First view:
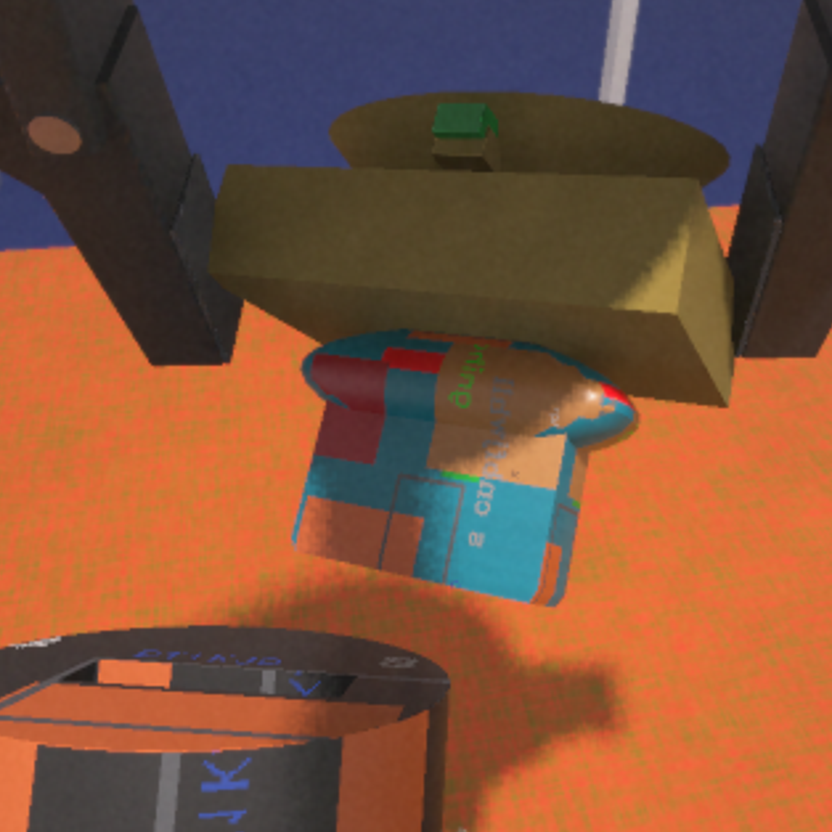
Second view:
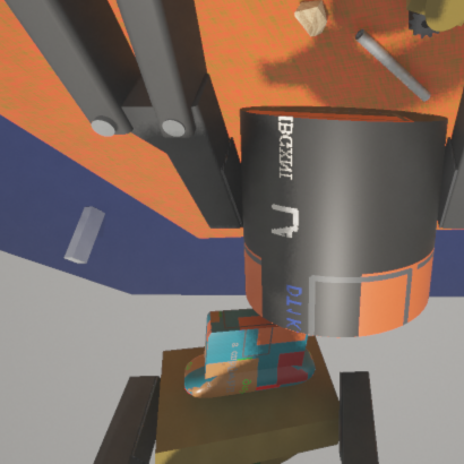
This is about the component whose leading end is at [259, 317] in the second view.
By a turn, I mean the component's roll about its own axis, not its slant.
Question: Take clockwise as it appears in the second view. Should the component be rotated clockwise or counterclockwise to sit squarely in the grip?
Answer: Clockwise

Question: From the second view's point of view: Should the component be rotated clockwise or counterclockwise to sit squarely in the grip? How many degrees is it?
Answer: 20 deg clockwise

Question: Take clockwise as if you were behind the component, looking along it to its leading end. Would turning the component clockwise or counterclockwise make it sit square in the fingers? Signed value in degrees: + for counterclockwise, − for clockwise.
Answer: 20

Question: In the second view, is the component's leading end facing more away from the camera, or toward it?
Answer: Toward
